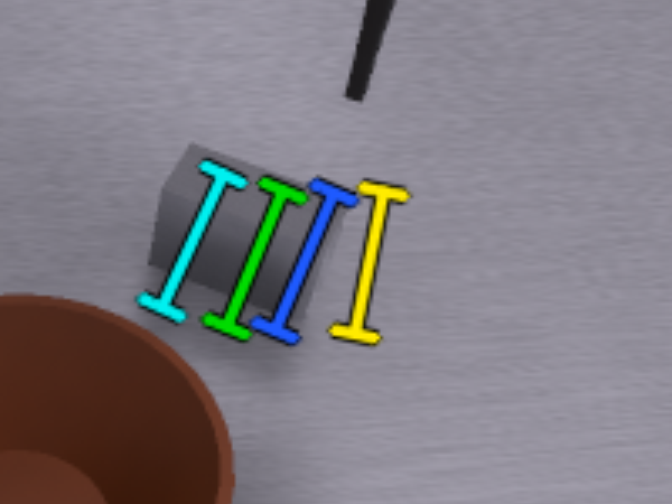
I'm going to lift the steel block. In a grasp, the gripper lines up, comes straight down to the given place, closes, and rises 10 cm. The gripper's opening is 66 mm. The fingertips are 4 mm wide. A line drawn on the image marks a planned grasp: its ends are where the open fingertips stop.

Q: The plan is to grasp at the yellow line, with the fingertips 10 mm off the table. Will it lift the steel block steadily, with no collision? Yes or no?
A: No
